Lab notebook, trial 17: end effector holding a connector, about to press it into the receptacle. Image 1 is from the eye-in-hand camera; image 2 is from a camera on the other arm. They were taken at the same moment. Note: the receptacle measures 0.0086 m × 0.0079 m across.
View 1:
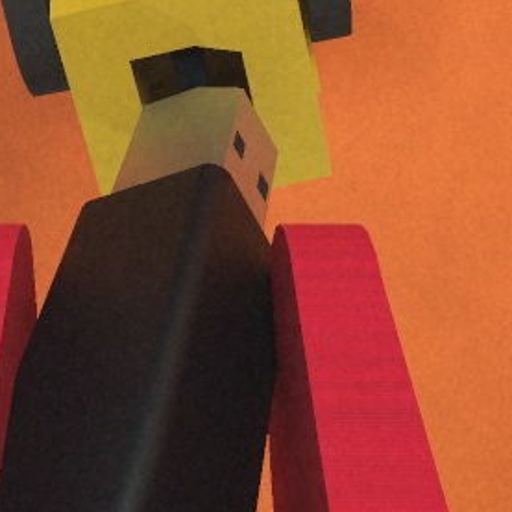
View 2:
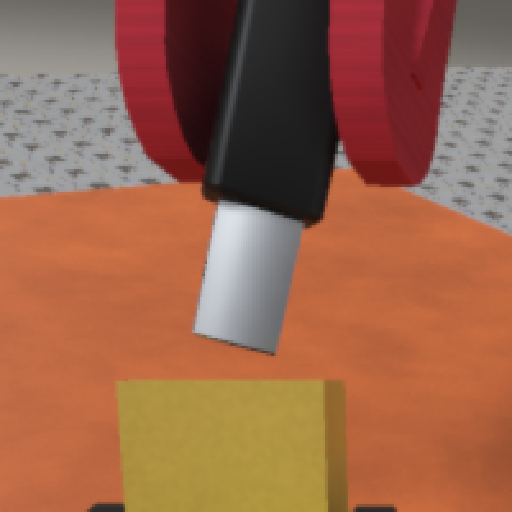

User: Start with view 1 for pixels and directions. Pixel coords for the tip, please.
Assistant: x=214, y=133
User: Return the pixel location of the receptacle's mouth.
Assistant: x=196, y=99
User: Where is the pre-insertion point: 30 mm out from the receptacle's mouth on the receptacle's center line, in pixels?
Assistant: x=246, y=394
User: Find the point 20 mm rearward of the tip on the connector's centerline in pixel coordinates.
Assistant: x=161, y=331
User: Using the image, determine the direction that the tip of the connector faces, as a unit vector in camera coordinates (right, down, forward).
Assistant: [0.19, -0.44, 0.88]
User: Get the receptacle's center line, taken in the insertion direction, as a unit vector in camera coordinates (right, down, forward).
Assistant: [-0.05, -0.39, 0.92]
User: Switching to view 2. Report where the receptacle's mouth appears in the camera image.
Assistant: x=240, y=380
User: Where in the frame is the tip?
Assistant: x=232, y=344
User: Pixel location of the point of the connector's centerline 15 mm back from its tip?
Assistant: x=266, y=176
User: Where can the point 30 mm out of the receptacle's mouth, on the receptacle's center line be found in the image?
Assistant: x=223, y=22
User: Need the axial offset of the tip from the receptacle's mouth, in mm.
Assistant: 3
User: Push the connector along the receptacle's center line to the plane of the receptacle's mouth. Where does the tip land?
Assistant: x=234, y=380
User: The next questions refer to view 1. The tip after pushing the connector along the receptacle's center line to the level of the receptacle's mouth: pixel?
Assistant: x=210, y=110
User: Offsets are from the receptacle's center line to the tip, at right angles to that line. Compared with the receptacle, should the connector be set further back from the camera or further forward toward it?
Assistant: Further forward
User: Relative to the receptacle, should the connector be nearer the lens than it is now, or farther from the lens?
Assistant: Nearer
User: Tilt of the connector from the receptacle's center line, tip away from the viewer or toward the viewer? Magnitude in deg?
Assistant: 1° toward
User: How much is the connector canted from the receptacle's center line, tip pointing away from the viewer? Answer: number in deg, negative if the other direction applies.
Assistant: -1
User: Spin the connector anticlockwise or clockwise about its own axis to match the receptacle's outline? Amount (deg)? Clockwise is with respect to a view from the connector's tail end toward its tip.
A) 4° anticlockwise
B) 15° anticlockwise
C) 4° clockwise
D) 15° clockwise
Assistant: D
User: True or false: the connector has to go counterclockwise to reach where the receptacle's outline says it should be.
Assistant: False.
